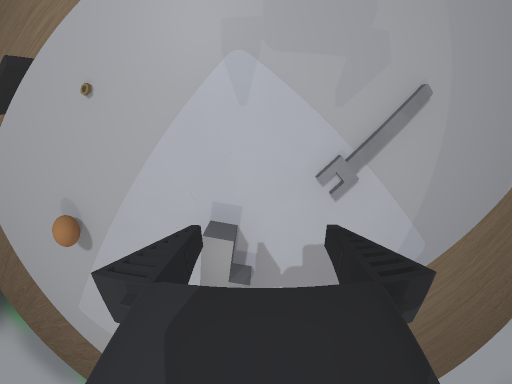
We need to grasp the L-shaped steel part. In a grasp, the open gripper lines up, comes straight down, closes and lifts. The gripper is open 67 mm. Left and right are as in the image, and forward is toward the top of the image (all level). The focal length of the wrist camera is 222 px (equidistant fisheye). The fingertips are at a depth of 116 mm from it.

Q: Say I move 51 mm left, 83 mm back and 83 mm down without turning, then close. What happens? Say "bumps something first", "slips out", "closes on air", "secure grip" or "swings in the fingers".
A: secure grip
